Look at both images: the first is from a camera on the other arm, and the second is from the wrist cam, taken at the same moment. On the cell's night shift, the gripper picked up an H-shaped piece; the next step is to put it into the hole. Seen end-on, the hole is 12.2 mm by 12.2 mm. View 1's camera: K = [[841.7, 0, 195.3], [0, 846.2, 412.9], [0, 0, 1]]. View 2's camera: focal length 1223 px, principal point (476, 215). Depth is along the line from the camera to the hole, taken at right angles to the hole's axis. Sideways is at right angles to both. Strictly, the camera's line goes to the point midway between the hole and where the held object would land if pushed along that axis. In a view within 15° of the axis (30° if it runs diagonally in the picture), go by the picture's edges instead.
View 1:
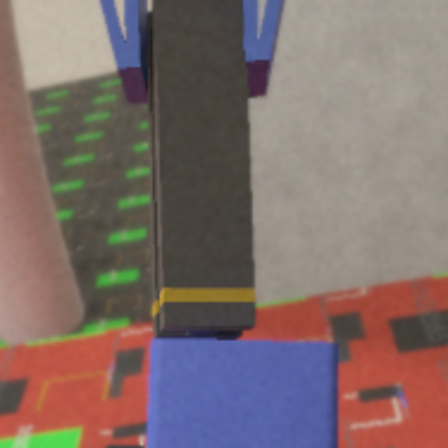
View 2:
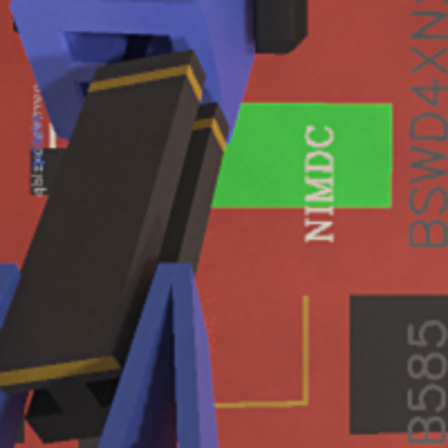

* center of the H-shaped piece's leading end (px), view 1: (202, 333)
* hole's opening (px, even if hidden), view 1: (244, 359)
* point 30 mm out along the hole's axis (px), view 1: (249, 138)
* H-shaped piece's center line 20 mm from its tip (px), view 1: (198, 182)
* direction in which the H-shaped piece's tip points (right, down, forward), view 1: [0.03, 1.00, -0.06]
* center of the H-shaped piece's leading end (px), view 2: (165, 97)
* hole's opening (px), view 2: (125, 76)
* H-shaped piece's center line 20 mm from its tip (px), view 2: (129, 215)
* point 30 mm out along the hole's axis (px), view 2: (51, 271)
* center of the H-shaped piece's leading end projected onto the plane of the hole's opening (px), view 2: (171, 78)
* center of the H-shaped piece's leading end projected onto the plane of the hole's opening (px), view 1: (201, 358)
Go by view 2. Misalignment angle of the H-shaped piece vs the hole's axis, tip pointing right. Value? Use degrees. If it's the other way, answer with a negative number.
-1.2
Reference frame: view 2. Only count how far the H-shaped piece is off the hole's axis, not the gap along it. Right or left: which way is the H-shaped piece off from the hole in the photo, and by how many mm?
Right, 5 mm
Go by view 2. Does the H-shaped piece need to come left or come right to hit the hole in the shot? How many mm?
Left, 5 mm
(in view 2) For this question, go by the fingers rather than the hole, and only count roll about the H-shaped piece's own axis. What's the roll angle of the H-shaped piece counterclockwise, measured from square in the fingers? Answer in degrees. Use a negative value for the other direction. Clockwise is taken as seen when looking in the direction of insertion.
12.4
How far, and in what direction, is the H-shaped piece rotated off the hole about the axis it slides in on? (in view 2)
12.4 degrees counterclockwise
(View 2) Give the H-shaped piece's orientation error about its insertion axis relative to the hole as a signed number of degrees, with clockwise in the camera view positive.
-12.4°
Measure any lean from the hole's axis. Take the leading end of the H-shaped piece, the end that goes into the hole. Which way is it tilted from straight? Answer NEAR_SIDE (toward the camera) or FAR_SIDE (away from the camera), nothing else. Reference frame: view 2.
FAR_SIDE
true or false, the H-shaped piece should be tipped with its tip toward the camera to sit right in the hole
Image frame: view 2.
true
